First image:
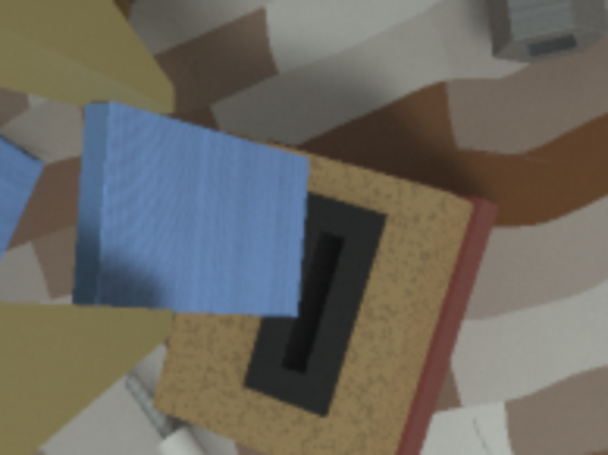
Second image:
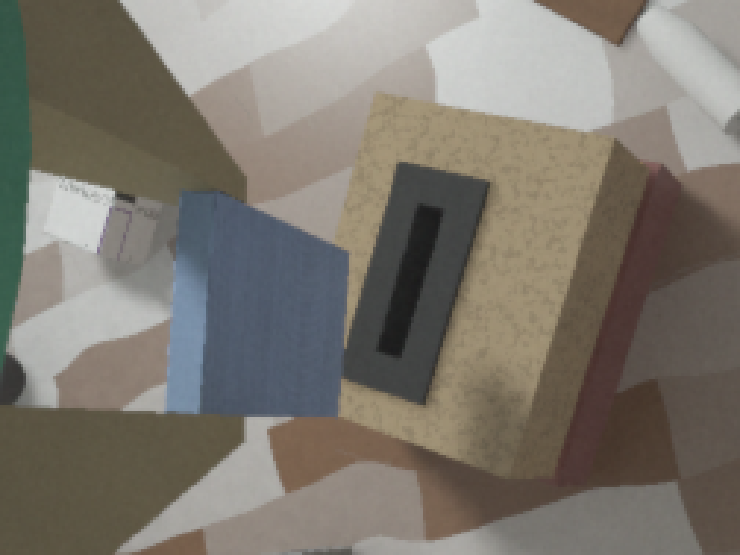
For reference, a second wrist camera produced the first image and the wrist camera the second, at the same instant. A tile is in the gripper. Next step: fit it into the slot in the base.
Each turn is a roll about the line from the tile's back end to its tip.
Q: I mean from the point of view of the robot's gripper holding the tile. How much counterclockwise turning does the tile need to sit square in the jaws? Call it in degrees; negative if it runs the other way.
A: +5
